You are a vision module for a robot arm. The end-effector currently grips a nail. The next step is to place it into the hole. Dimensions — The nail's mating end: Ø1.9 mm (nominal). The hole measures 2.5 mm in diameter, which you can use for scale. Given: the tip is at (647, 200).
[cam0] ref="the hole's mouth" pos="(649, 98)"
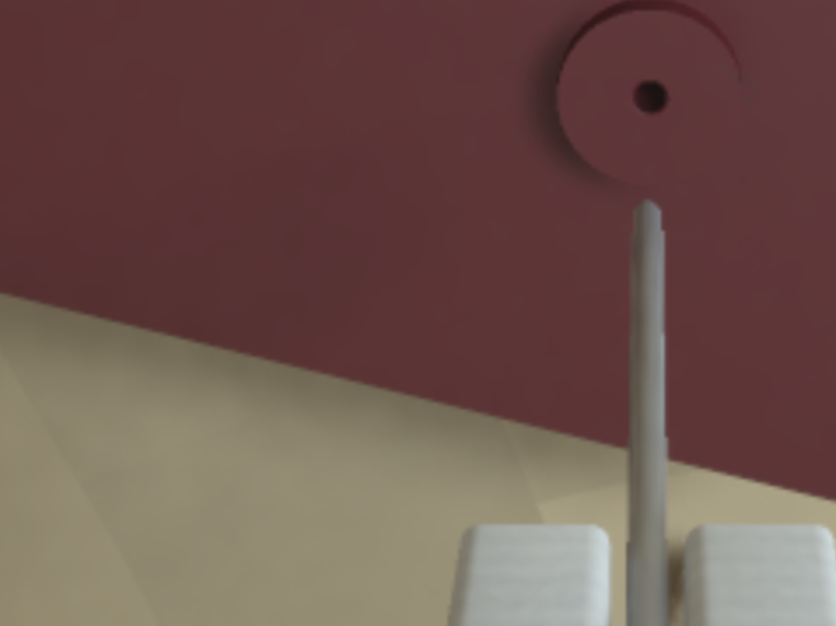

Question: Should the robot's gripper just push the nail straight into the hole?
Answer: Yes. It's lined up and straight, so push it straight in.
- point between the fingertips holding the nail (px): (647, 588)
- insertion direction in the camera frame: [0.00, -0.26, 0.97]
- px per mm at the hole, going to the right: 13.4
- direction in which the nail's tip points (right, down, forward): [0.00, -0.26, 0.97]
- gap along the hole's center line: 20.3 mm
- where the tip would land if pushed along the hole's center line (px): (647, 101)
